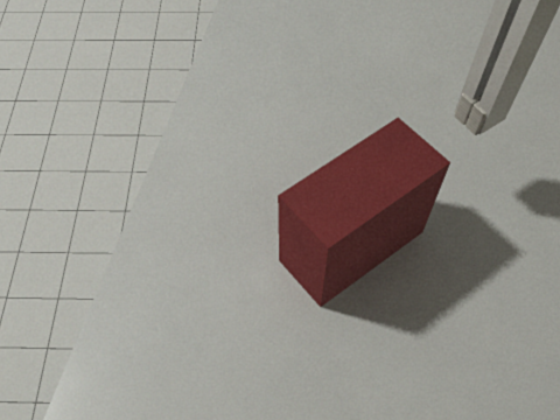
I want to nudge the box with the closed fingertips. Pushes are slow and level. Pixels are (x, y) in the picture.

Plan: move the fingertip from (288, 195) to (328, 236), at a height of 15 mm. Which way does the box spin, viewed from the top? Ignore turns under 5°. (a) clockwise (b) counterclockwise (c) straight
b
